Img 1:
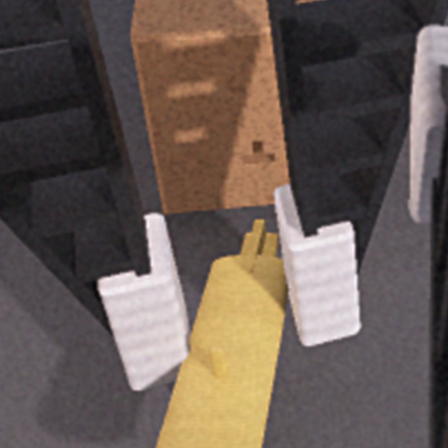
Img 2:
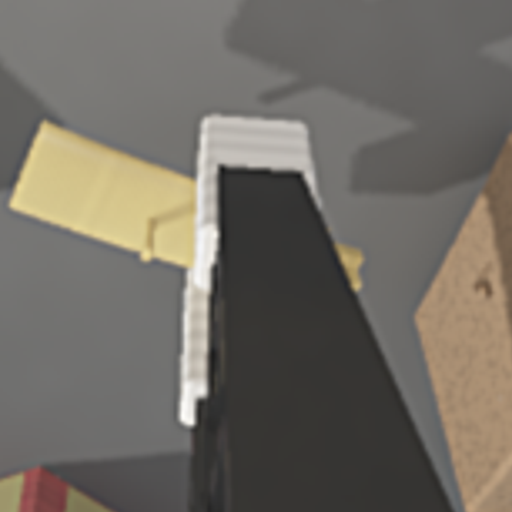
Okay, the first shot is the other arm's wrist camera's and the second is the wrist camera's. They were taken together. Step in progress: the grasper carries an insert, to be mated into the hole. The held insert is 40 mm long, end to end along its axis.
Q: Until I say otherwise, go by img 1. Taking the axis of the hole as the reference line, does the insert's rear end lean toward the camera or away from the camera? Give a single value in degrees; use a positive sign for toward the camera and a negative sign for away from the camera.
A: 0
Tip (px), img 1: [261, 230]
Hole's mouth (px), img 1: [258, 152]
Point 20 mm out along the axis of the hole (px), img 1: [260, 248]
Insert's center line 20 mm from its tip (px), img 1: [233, 346]
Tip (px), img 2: [355, 276]
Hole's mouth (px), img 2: [485, 283]
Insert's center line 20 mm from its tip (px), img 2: [198, 227]
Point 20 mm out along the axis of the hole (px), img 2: [335, 265]
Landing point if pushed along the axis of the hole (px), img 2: [486, 291]
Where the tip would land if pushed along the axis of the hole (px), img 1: [259, 147]
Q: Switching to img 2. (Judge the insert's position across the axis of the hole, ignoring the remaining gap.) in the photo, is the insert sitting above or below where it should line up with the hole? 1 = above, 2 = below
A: 2
